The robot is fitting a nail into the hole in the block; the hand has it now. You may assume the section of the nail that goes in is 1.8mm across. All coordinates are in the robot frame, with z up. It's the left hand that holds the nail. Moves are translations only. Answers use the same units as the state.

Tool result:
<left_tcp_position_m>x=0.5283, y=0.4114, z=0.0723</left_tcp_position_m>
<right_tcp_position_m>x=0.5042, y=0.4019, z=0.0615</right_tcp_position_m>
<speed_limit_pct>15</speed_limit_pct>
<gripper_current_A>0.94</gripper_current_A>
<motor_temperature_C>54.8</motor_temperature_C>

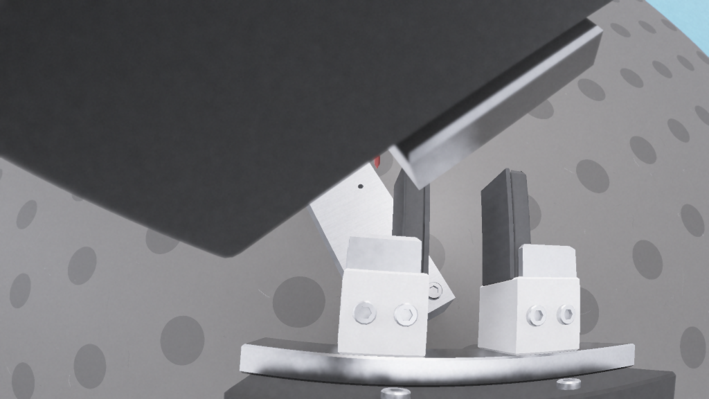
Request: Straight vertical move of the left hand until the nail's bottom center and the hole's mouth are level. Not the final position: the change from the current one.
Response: x=0.0000, y=0.0000, z=-0.0213

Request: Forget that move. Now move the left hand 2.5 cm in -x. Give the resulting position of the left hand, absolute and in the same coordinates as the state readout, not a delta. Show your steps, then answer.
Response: Now at x=0.5283, y=0.4114, z=0.0723
Move by x=-0.0250, y=0.0000, z=0.0000
x: 0.5283 - 0.0250 = 0.5033
y: 0.4114 + 0.0000 = 0.4114
z: 0.0723 + 0.0000 = 0.0723
Answer: x=0.5033, y=0.4114, z=0.0723
